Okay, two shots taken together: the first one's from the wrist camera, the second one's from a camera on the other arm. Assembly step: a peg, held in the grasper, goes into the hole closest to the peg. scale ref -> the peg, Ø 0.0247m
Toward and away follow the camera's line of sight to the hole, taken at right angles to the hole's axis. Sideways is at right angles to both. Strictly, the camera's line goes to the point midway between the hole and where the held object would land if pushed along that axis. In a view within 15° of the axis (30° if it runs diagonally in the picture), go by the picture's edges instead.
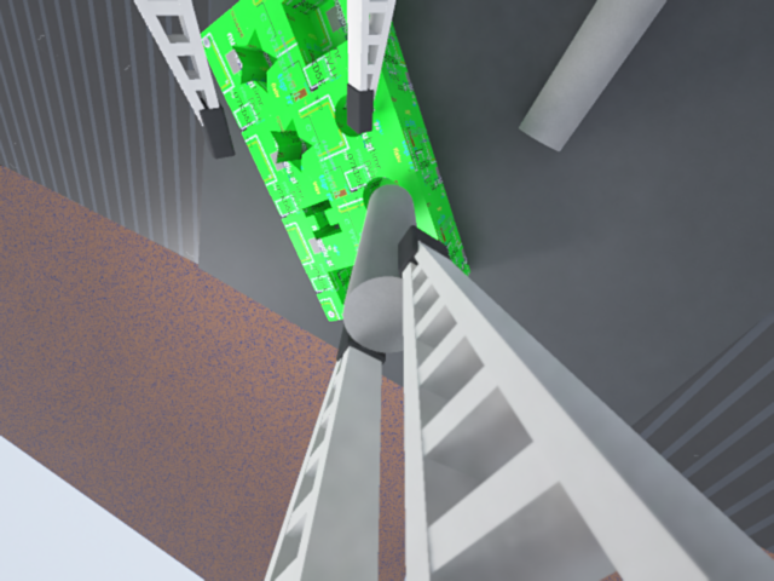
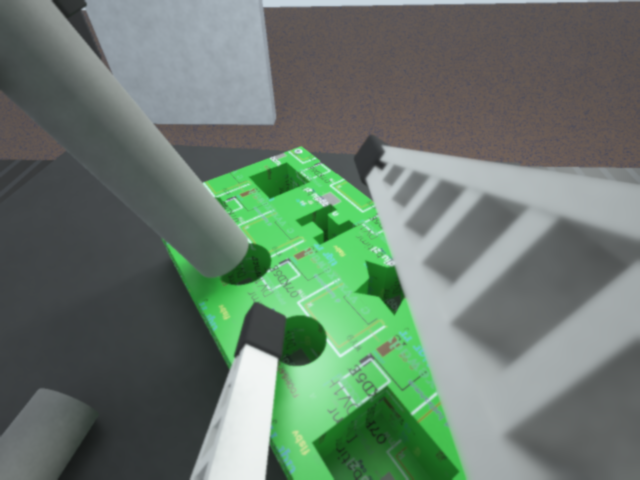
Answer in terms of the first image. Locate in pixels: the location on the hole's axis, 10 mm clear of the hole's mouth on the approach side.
(375, 203)

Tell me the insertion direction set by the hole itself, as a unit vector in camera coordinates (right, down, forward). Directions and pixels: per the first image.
[0.36, -0.41, 0.84]

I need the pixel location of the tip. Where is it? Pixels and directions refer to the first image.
(391, 207)

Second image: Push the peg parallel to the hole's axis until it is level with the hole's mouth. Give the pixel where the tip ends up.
(225, 261)

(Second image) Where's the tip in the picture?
(223, 253)

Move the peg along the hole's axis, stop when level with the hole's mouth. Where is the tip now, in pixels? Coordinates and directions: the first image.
(394, 204)

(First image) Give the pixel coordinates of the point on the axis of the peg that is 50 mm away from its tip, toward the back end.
(390, 239)

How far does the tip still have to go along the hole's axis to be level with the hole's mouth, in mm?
5.3 mm

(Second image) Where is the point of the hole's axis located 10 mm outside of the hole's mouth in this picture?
(239, 246)

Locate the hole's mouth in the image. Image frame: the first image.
(382, 199)

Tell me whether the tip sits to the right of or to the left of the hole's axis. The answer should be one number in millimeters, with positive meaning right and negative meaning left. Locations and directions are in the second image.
-7.0

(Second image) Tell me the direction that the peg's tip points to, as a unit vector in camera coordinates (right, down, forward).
[0.38, 0.62, 0.68]

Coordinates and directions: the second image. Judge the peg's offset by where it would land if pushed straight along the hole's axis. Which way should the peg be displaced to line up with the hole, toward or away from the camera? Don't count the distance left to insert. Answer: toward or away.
toward

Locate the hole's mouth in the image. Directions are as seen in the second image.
(243, 262)

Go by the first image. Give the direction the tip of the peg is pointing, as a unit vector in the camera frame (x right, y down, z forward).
[0.00, -0.46, 0.89]

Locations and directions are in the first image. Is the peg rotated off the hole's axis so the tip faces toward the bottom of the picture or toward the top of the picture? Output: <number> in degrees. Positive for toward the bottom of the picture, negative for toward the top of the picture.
-12.5
